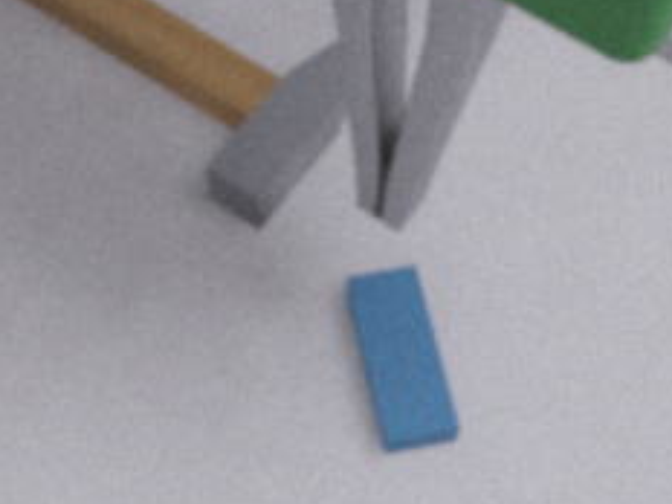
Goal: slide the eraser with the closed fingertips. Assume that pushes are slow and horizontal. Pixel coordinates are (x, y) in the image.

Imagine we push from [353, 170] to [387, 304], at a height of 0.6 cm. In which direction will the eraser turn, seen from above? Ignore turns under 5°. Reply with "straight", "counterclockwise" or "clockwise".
straight
